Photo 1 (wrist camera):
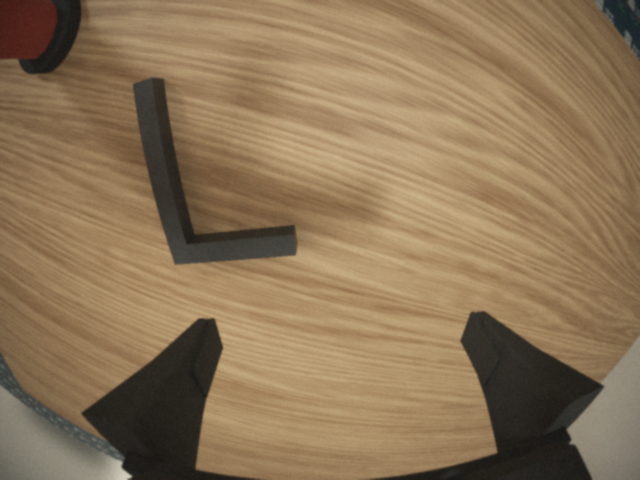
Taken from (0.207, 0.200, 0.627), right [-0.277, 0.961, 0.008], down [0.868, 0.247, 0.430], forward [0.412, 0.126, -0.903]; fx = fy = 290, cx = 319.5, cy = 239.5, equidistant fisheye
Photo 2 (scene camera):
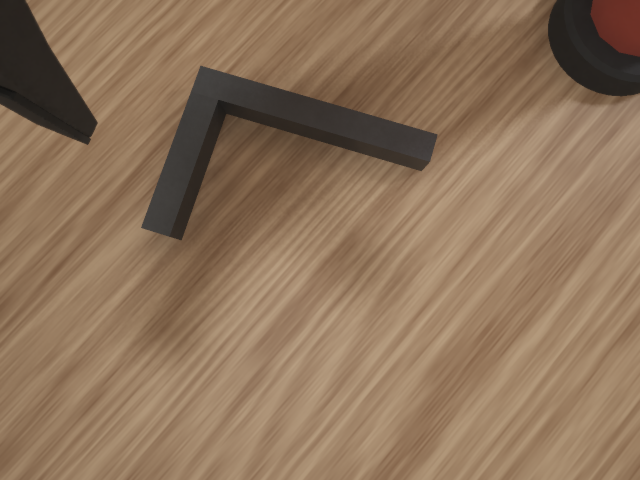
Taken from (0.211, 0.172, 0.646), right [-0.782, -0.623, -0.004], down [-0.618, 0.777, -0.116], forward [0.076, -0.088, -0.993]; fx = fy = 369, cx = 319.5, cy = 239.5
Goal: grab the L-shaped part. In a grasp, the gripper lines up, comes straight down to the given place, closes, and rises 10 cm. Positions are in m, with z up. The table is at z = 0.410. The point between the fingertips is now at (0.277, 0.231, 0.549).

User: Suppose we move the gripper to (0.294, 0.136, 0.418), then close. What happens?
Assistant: It's held firmly, and lifts cleanly.

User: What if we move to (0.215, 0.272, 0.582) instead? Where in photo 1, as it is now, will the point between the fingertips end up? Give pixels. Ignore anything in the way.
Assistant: (578, 259)

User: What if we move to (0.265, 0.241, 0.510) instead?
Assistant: (367, 262)

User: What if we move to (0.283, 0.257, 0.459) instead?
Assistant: (369, 251)

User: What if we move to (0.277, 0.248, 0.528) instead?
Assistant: (377, 307)

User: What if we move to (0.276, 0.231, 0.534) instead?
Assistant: (343, 306)

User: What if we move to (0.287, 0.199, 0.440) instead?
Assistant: (284, 224)

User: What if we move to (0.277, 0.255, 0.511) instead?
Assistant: (385, 289)

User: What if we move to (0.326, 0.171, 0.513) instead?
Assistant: (209, 325)
